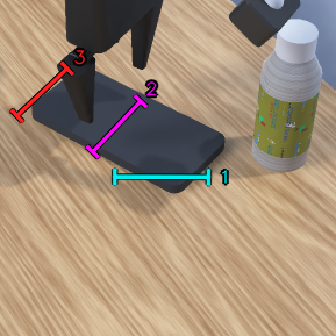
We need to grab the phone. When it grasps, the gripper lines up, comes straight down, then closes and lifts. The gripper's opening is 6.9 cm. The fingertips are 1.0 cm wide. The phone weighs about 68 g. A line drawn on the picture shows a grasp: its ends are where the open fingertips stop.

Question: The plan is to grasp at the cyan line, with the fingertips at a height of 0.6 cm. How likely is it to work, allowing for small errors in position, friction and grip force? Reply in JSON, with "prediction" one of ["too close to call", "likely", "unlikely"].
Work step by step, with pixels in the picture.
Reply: Open fingertips: (114, 176) and (208, 176)
Way in: clear.
The fingers overlap it by 0.3 cm from their tips.
They meet a corner or a slope.
That's too steep for friction to hold.
Answer: {"prediction": "unlikely"}
